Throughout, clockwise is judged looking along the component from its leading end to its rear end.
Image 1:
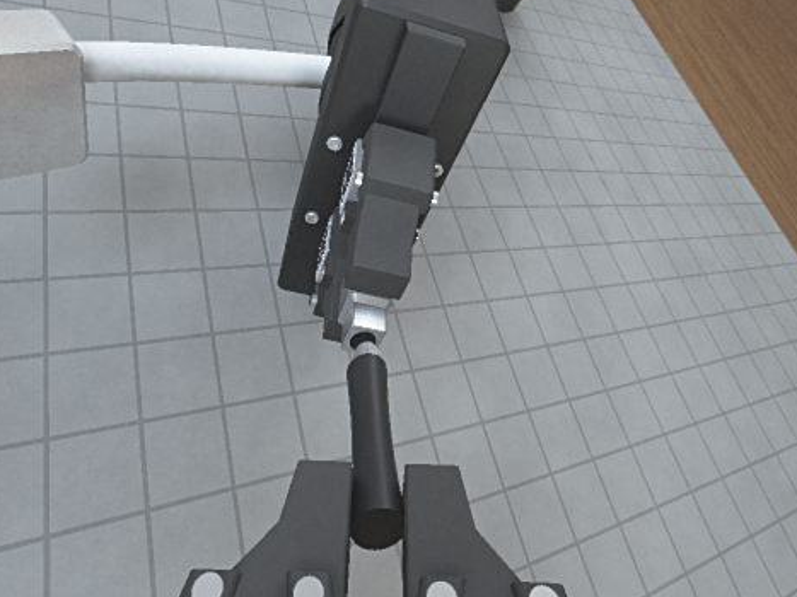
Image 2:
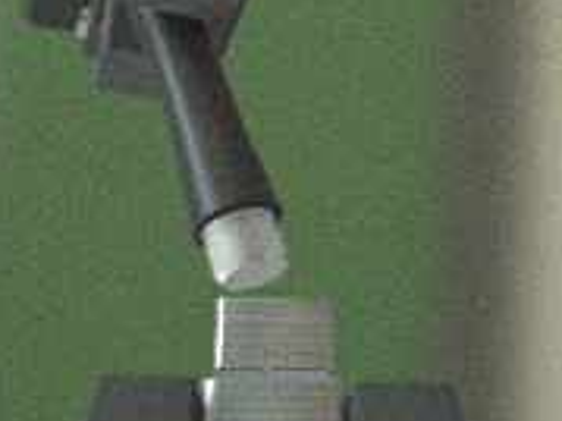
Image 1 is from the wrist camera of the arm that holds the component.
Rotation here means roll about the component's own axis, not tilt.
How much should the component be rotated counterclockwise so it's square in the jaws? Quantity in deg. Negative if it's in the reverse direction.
-15.2
